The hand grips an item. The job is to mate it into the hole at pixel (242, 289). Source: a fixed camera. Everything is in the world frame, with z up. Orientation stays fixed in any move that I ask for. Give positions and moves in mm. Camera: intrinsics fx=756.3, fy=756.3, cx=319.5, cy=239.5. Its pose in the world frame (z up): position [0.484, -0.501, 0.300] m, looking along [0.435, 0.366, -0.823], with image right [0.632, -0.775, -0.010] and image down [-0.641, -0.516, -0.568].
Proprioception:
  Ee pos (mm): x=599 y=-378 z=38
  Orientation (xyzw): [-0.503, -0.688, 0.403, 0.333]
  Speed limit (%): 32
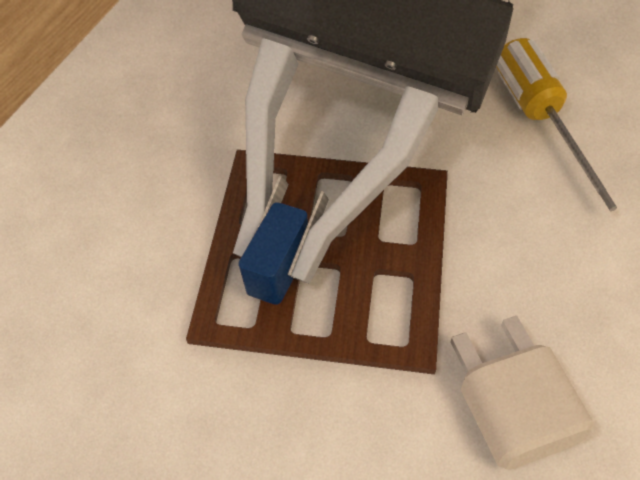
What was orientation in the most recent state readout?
[-0.503, -0.688, 0.403, 0.333]
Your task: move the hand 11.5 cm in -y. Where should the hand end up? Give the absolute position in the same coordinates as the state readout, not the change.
x=599 y=-493 z=38
